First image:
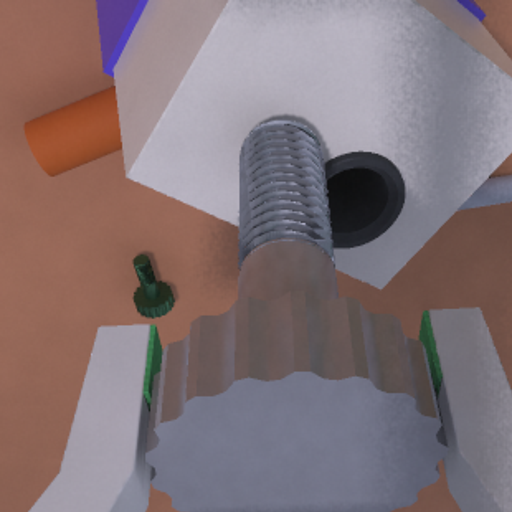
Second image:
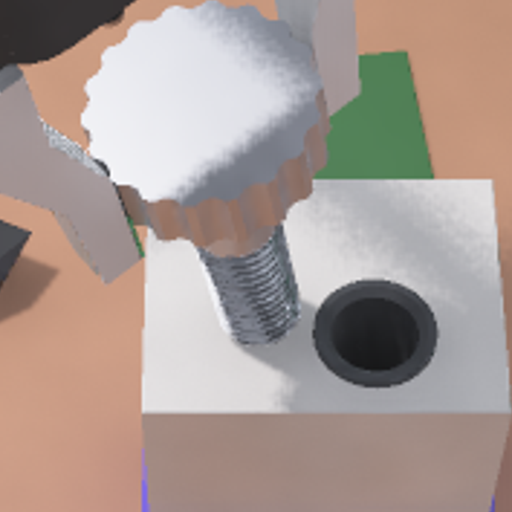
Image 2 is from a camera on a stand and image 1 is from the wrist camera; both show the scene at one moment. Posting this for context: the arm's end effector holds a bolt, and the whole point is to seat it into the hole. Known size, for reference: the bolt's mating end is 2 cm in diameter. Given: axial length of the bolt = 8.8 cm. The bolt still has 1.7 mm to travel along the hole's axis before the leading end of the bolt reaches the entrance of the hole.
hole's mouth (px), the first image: (353, 206)
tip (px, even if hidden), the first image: (281, 155)
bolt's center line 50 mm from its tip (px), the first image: (288, 302)
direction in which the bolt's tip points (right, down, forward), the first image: [-0.04, -0.78, 0.62]
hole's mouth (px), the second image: (375, 329)
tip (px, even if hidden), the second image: (260, 311)
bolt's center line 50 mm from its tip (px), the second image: (229, 201)
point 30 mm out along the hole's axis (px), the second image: (383, 255)
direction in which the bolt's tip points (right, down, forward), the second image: [0.16, 0.43, 0.89]
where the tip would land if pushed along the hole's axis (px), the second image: (260, 315)
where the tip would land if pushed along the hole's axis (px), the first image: (279, 151)
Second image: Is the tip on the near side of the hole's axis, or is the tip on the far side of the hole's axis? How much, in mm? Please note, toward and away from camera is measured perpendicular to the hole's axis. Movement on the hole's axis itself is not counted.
far side, 2.0 mm
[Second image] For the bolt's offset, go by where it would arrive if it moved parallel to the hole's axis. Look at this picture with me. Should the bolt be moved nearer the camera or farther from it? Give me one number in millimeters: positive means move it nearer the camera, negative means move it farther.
+2.0 mm
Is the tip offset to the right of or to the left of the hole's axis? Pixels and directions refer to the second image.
left
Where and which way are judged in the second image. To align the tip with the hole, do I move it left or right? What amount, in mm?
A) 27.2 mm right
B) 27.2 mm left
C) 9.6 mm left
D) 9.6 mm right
A
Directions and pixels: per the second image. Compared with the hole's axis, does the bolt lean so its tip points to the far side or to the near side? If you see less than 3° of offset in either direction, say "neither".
far side
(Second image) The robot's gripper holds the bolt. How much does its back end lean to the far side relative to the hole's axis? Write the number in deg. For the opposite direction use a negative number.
-6.1
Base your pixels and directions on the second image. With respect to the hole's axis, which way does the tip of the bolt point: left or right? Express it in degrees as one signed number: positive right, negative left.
7.8
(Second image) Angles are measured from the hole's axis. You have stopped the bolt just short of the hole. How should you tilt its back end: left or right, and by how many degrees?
Right, 7.8°
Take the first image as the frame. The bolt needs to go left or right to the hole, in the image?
Right
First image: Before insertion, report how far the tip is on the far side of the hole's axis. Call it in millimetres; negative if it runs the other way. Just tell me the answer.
-24.5
